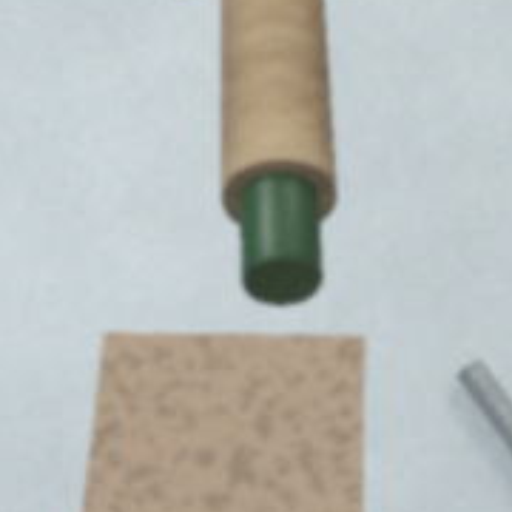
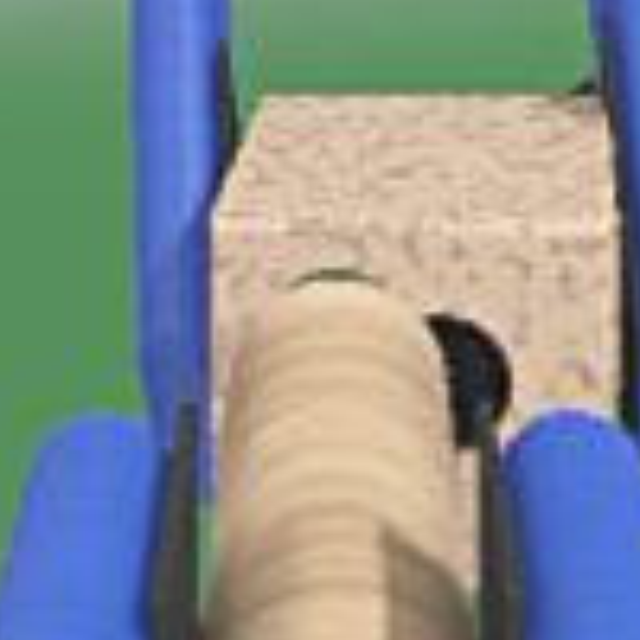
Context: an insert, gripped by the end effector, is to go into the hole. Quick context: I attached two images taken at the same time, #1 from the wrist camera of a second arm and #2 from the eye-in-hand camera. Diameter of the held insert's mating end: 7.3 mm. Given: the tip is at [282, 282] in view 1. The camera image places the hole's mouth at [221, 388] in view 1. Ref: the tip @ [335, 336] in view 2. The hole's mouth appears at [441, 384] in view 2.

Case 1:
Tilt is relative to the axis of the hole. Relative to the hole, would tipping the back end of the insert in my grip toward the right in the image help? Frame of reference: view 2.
No

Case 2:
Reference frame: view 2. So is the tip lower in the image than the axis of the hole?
No

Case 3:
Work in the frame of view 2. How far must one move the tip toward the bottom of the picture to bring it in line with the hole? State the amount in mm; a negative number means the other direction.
4.6
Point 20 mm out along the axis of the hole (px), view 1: [233, 210]
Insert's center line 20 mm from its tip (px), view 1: [276, 113]
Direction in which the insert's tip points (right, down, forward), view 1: [0.01, 0.84, -0.55]
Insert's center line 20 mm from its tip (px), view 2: [336, 450]
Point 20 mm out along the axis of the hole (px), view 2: [428, 496]
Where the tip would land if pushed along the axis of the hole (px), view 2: [344, 298]
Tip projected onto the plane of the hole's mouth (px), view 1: [278, 358]

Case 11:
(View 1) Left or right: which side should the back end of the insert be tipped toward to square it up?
Right
